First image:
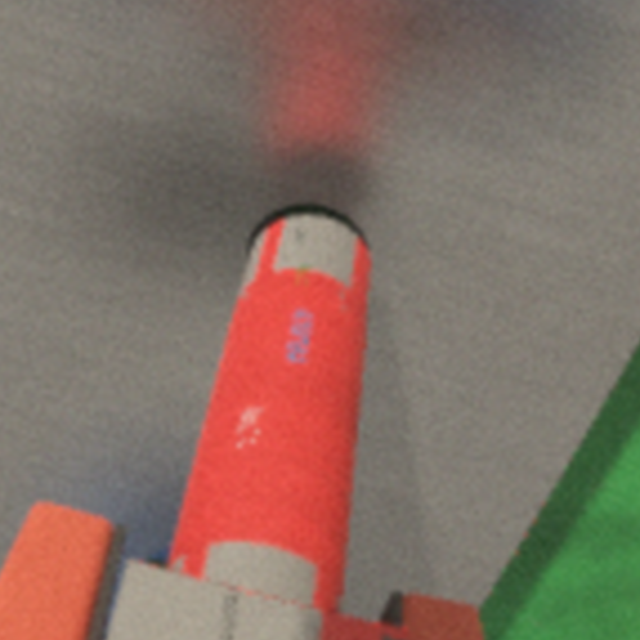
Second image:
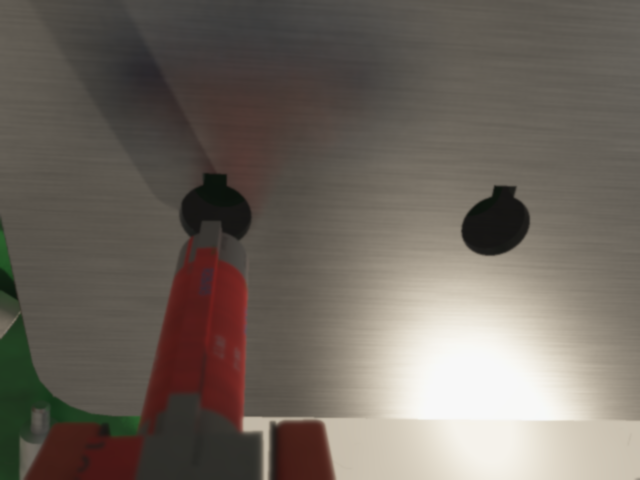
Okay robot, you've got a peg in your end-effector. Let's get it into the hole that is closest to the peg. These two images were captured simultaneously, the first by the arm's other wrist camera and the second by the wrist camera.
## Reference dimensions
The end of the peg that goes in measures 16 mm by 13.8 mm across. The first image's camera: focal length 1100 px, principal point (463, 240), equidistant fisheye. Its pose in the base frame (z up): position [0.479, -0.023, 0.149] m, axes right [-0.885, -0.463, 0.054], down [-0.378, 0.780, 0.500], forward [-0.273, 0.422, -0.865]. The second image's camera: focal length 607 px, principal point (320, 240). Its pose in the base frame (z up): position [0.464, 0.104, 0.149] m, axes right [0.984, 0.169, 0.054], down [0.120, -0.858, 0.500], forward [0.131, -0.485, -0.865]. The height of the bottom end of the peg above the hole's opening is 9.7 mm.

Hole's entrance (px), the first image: (308, 259)
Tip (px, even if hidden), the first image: (311, 267)
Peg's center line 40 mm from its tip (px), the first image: (264, 528)
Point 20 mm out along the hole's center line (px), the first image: (295, 356)
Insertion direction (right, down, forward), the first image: [-0.05, -0.50, 0.86]
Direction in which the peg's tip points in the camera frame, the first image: [-0.02, -0.51, 0.86]
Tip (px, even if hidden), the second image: (213, 260)
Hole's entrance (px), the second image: (215, 216)
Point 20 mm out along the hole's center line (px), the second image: (205, 267)
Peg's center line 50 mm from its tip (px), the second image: (187, 458)
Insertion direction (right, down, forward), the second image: [-0.05, -0.50, 0.86]
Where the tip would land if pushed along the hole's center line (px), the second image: (218, 236)
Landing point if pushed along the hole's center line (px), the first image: (316, 224)

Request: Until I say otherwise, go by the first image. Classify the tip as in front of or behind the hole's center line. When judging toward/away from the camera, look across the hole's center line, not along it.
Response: In front

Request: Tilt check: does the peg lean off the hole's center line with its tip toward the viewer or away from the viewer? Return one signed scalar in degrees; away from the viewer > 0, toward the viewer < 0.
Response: -1

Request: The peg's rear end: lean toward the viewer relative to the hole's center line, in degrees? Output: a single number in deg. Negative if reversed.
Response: -1

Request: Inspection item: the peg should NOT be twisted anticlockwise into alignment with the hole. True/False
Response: True

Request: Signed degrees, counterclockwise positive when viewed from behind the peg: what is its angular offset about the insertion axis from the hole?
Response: +2

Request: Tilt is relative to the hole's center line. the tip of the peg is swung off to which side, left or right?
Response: right

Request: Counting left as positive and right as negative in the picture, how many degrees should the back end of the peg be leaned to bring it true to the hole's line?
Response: -2°

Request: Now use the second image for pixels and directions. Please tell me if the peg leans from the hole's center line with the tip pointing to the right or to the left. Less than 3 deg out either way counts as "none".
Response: none
